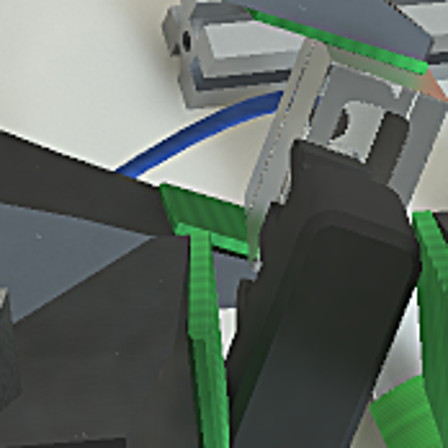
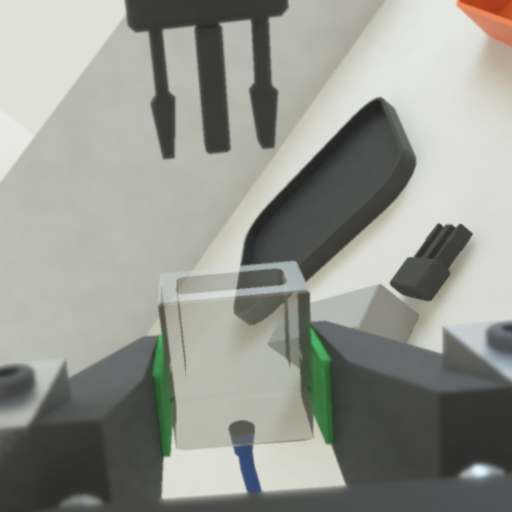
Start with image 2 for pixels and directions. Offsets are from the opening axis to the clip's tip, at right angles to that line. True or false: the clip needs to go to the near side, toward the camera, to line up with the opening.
False
